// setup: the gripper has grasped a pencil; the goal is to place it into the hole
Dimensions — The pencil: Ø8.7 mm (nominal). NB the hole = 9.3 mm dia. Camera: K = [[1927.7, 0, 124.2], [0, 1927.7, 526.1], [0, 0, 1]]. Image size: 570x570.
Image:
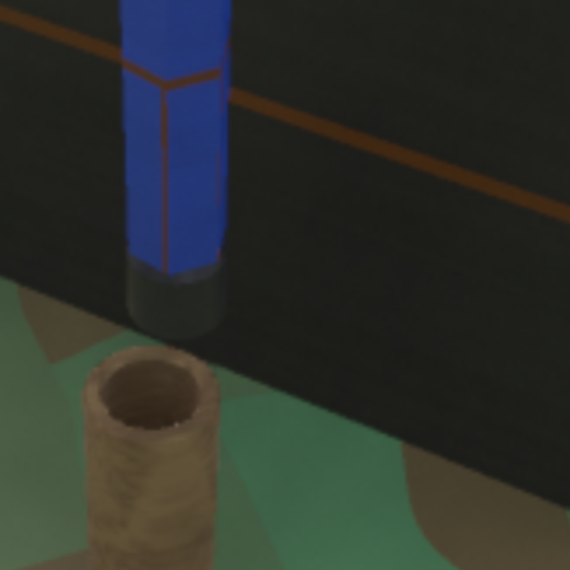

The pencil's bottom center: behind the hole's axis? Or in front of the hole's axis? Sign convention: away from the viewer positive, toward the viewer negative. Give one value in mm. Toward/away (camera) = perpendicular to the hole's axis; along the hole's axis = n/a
-3.3
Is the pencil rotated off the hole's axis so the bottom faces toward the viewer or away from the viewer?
Away
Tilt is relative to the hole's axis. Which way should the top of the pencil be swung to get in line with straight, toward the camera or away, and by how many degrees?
Away from the camera, 3°
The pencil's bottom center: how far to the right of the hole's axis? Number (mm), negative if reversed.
2.3
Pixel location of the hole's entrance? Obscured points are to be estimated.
(151, 391)
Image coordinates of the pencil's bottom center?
(177, 311)
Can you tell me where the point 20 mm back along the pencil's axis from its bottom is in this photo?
(176, 137)
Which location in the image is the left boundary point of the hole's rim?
(102, 391)
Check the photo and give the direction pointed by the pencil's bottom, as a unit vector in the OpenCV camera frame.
[0.03, 0.61, 0.79]
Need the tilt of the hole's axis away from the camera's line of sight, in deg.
44
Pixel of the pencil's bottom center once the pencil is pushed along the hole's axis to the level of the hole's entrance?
(176, 417)
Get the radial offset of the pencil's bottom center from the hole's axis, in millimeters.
4.1
